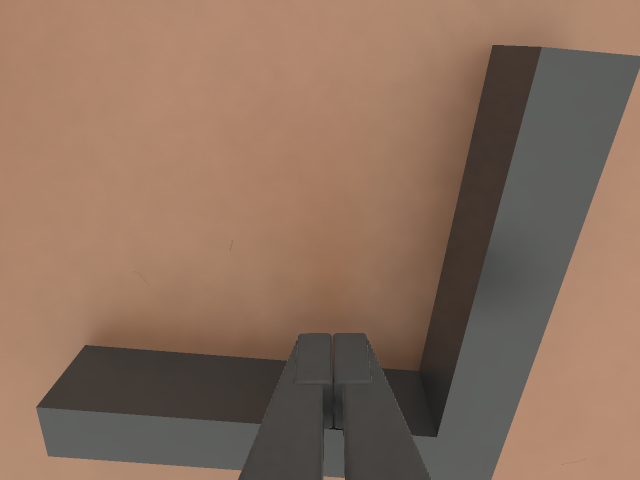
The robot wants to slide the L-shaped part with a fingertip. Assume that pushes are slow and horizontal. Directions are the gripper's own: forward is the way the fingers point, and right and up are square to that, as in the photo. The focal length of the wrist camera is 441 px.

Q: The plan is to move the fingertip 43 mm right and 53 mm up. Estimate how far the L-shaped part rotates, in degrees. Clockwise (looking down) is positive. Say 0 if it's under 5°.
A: 9
